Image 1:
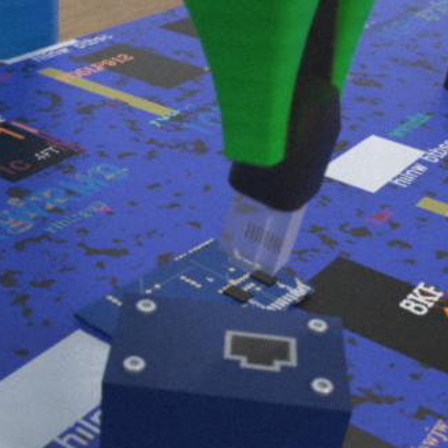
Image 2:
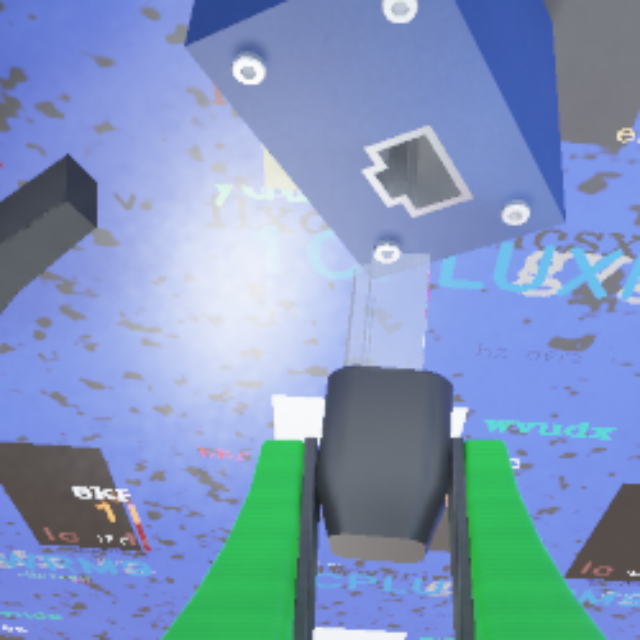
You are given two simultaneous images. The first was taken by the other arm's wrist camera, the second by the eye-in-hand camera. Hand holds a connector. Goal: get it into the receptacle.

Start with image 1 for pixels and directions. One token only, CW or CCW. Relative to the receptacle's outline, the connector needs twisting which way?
CCW
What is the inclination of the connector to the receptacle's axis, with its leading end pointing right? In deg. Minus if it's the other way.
-6
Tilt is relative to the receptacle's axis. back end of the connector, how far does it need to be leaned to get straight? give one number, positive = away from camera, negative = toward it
+5°
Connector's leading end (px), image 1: (252, 255)
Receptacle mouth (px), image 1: (260, 348)
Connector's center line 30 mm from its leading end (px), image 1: (297, 106)
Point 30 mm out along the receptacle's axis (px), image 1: (285, 214)
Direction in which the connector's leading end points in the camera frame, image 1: [-0.15, 0.69, 0.71]
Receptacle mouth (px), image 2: (420, 173)
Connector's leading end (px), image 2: (401, 277)
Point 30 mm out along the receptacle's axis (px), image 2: (414, 361)
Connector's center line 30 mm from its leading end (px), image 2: (379, 519)
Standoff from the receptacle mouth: 21 mm
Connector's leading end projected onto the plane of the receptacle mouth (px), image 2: (406, 150)
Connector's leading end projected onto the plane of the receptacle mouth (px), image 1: (238, 345)
